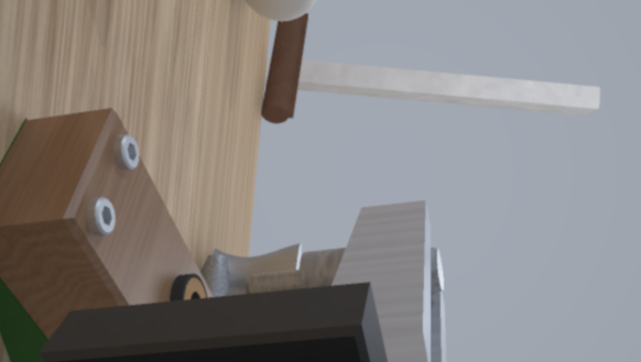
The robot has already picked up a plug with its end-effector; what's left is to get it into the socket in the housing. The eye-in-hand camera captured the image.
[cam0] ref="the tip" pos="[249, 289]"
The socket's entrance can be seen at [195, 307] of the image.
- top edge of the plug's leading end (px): [248, 279]
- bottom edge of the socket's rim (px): [197, 322]
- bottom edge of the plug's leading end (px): [250, 300]
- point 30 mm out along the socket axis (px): [353, 290]
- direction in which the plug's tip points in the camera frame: [-0.98, 0.12, 0.15]
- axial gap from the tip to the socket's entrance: 11.0 mm
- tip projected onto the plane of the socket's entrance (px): [192, 295]

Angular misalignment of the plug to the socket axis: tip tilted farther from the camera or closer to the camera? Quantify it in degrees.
0.0 degrees

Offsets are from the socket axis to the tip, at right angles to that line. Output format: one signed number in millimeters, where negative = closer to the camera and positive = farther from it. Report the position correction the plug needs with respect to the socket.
1.2
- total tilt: 0.0 degrees
